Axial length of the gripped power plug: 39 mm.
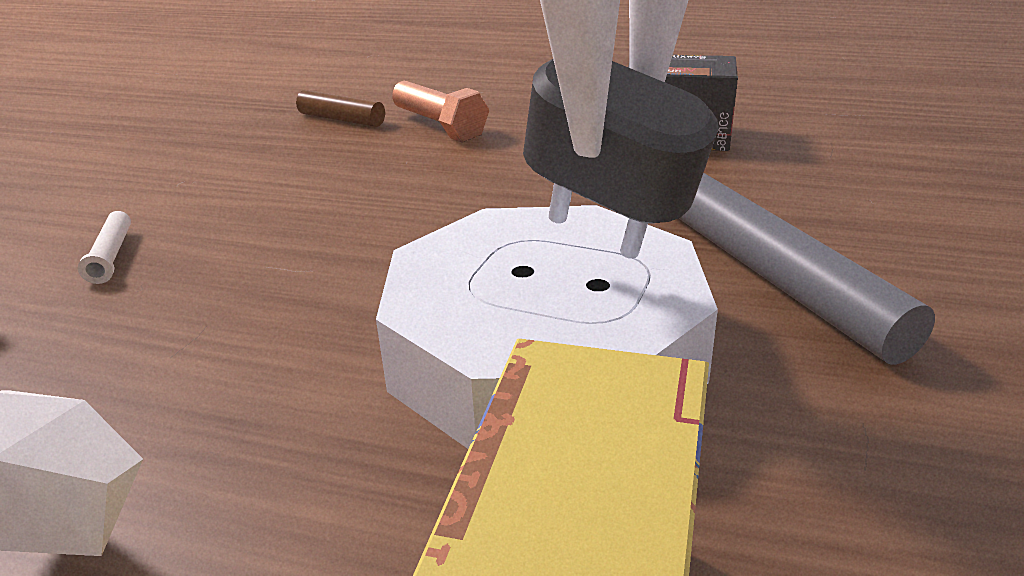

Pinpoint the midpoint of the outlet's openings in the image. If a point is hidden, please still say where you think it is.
(559, 278)
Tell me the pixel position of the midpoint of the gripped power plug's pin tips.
(592, 235)
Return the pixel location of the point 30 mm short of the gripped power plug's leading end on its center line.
(617, 129)
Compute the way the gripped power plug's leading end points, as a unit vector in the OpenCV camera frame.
[-0.10, 0.67, 0.73]
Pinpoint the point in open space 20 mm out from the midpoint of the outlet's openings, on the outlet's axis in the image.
(559, 202)
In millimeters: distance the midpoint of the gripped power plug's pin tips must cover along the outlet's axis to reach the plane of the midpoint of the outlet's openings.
10.9 mm
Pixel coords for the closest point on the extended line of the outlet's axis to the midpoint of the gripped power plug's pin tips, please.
(559, 238)
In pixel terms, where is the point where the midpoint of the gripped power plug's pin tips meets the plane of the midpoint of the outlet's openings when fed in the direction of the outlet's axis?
(591, 275)
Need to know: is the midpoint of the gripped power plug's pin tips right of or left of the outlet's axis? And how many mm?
Right, 7.7 mm
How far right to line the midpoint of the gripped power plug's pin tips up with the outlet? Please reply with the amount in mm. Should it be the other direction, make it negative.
-7.7
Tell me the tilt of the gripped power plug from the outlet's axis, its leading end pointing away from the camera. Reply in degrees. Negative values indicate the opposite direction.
15
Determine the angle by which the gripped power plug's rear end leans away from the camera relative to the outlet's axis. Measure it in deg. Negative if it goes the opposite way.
-15
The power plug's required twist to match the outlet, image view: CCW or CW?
CCW
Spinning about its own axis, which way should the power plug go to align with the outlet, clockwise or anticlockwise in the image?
It should go anticlockwise.
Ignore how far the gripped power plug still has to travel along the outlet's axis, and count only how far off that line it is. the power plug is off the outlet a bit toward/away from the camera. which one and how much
away, 1.2 mm
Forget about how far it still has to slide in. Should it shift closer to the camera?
Yes
